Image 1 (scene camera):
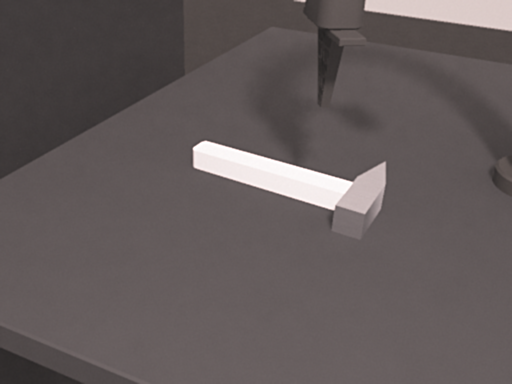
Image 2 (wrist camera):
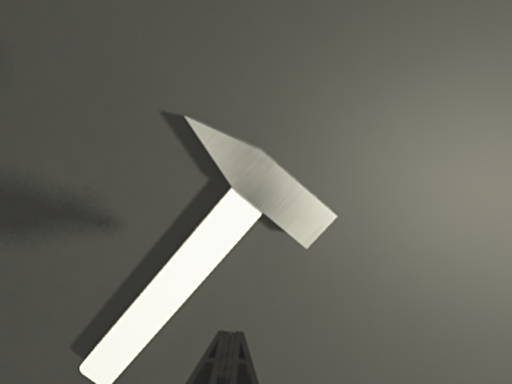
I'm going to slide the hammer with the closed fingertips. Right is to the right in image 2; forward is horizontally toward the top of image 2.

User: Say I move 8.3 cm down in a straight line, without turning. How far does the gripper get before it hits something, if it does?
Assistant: All the way
